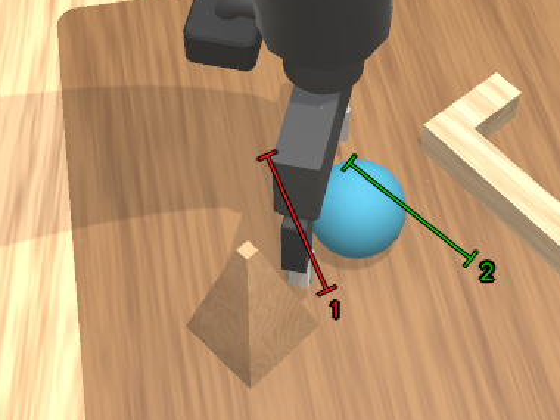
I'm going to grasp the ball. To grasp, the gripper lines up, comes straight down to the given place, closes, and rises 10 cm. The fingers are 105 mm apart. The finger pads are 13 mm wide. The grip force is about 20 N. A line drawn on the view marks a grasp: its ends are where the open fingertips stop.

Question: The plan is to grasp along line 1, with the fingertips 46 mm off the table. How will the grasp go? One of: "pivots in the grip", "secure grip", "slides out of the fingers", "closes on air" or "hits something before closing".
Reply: closes on air
